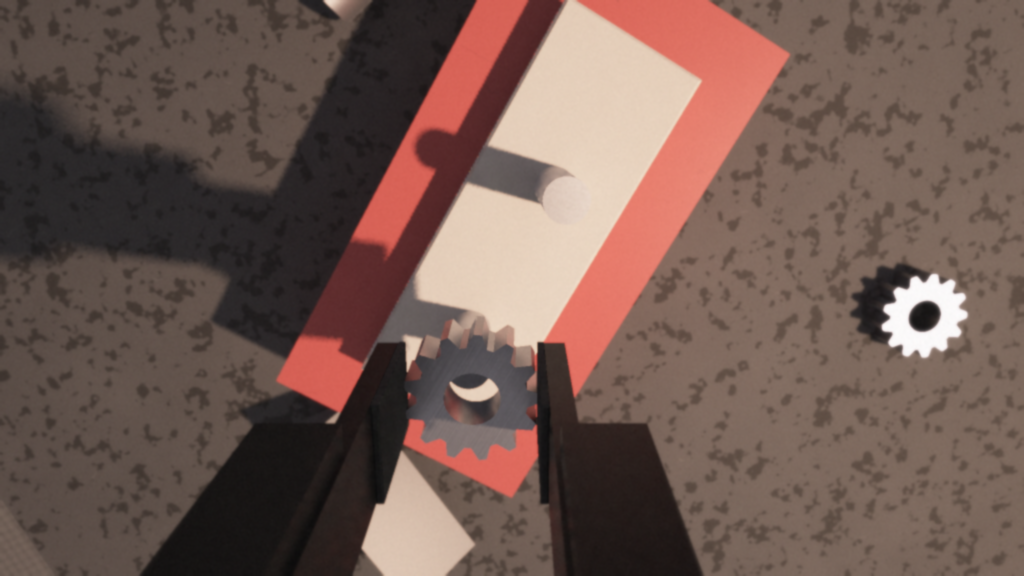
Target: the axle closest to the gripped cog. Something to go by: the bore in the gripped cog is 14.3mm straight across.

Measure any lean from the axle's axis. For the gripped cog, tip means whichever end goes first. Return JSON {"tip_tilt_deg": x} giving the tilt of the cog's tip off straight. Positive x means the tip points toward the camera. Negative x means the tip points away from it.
{"tip_tilt_deg": 5}
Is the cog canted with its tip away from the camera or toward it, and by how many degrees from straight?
Tip toward the camera, 5°
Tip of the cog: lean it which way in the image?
Left
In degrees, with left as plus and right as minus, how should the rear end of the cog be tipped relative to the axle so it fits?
-3°
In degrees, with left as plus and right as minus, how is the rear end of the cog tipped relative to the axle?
+3°
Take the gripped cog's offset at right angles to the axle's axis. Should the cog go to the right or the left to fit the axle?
It should go to the left.
